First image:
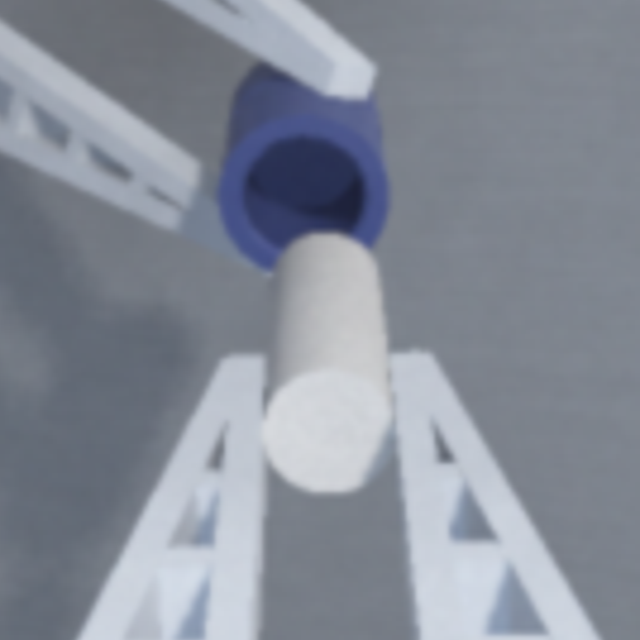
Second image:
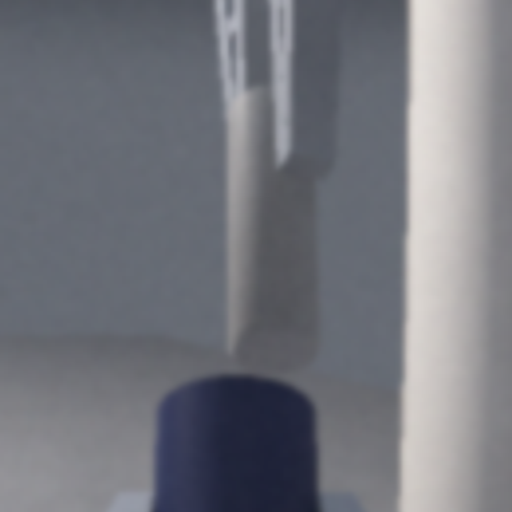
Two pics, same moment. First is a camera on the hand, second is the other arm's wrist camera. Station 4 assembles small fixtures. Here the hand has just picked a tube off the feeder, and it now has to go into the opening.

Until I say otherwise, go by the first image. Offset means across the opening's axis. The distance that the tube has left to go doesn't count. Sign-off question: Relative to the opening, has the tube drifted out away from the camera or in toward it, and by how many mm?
Out away from the camera, 5 mm

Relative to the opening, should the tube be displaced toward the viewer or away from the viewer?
Toward the viewer
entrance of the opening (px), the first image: [303, 198]
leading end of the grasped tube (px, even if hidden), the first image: [325, 282]
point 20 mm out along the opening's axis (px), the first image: [303, 261]
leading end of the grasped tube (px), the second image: [274, 352]
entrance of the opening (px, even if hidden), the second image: [236, 417]
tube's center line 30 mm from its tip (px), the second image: [271, 151]
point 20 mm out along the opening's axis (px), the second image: [236, 269]
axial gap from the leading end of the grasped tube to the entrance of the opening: 11 mm
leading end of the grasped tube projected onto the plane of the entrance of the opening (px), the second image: [276, 433]
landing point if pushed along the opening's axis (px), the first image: [324, 247]
